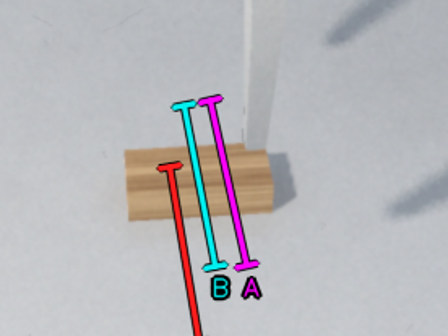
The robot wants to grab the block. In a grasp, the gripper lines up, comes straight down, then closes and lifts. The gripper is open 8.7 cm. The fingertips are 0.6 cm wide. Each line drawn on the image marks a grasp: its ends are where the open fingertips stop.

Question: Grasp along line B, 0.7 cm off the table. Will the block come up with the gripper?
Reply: Yes.
